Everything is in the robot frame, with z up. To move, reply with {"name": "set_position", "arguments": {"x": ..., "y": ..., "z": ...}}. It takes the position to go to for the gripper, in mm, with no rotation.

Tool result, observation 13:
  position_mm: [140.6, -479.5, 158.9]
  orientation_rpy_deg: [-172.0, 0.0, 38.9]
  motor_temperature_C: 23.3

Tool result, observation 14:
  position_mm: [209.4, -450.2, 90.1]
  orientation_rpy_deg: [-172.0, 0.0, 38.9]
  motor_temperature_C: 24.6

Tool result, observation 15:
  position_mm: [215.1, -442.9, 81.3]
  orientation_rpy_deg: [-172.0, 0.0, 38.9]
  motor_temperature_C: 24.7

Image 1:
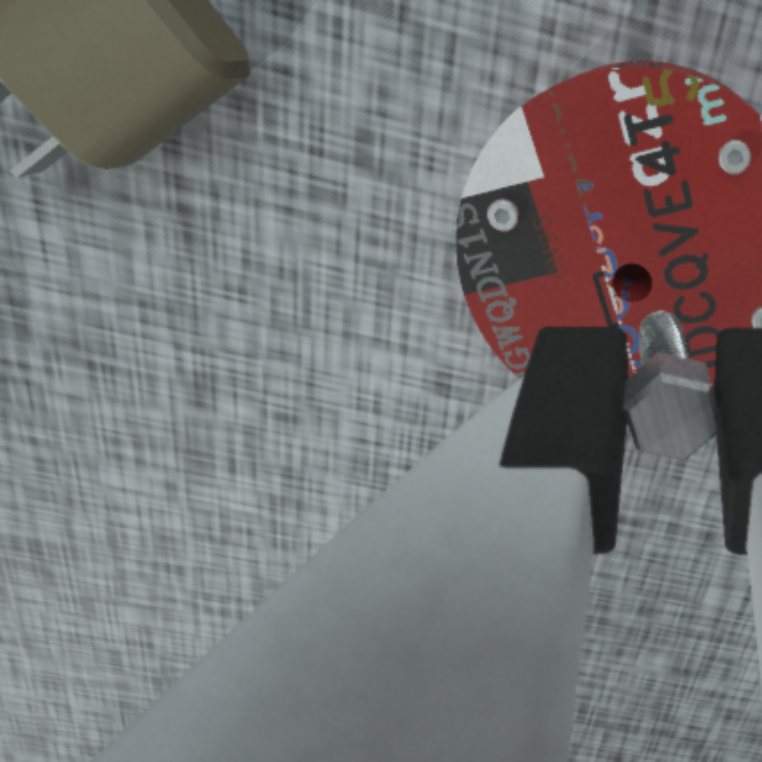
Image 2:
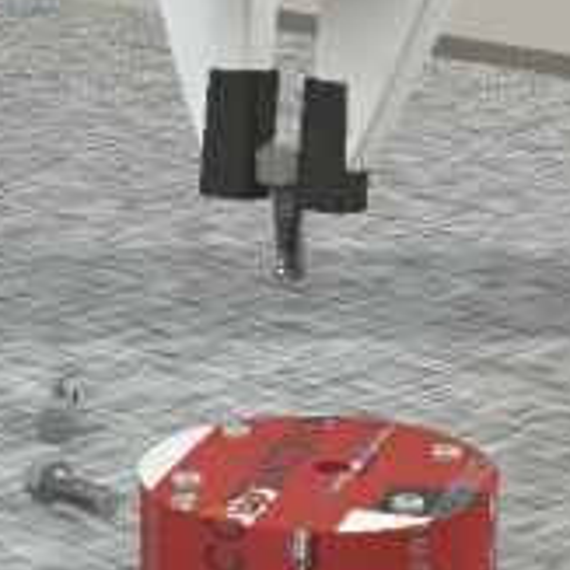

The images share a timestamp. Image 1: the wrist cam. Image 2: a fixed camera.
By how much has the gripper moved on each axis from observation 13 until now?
[74.5, 36.6, -77.6]

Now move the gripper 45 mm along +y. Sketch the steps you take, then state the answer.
Now at [215.1, -442.9, 81.3]
Move by [0.0, 45.0, 0.0]
x: 215.1 + 0.0 = 215.1
y: -442.9 + 45.0 = -397.9
z: 81.3 + 0.0 = 81.3
Answer: {"name": "set_position", "arguments": {"x": 215.1, "y": -397.9, "z": 81.3}}

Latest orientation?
[-172.0, 0.0, 38.9]
